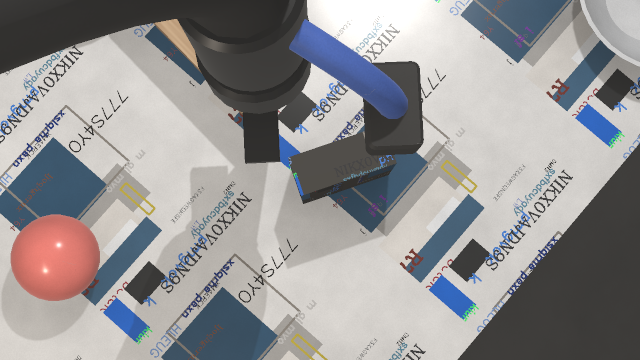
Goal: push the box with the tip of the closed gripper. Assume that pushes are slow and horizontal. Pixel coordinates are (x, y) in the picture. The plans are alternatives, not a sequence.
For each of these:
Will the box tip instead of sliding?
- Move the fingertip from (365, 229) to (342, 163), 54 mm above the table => Yes
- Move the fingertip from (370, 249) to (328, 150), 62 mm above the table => Yes
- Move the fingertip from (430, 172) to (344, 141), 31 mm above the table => No
